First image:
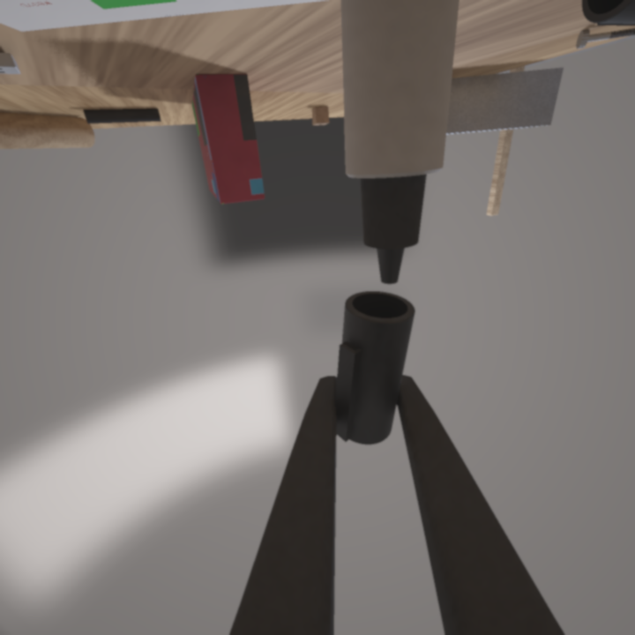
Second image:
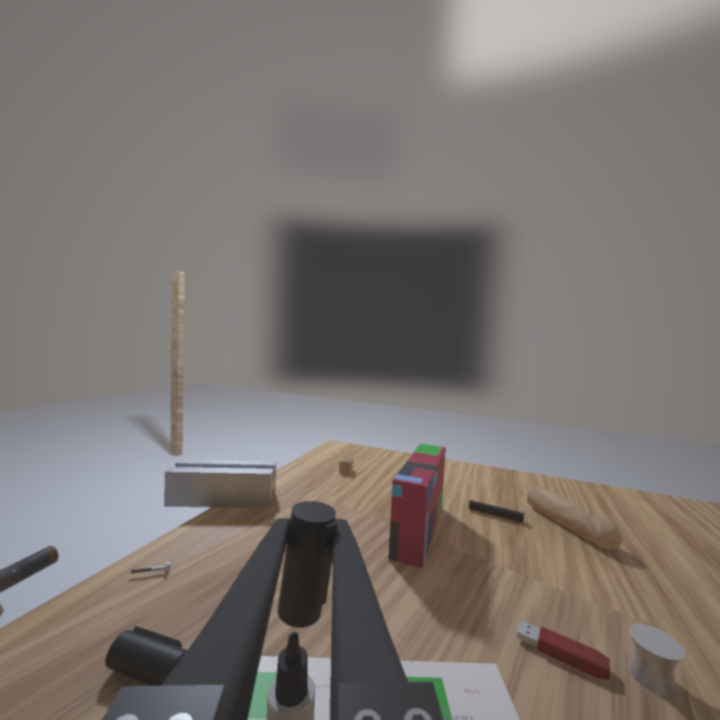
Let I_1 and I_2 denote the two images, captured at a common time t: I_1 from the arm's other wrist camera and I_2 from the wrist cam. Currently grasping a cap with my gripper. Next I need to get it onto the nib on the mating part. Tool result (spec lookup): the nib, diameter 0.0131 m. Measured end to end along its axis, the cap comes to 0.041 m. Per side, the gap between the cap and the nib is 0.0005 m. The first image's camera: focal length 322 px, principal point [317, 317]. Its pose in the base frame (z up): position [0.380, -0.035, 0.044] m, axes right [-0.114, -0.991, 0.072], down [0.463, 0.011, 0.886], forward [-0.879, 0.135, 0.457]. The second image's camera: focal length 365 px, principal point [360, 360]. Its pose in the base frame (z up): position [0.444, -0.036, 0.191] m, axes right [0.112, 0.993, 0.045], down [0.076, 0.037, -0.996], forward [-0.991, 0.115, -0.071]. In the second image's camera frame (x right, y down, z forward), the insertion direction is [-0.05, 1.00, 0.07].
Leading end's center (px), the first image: [379, 304]
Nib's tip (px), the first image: [389, 281]
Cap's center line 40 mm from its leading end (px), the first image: [364, 418]
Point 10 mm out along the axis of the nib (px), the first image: [388, 319]
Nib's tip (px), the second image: [293, 635]
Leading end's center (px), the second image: [299, 611]
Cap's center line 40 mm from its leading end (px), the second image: [313, 513]
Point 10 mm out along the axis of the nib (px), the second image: [294, 611]
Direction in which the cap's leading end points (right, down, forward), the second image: [-0.14, 0.99, 0.04]
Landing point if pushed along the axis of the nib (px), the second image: [298, 629]
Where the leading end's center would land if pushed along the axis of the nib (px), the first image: [380, 276]
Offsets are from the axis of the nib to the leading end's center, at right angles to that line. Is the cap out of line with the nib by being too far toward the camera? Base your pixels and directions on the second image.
No
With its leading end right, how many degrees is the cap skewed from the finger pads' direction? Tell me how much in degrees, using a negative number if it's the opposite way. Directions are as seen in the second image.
-5.8
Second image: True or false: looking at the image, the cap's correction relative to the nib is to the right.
False
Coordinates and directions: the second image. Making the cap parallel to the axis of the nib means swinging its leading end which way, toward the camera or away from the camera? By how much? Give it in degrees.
Away, 1.0°
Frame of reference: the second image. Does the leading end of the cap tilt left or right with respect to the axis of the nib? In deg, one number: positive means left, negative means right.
5.9
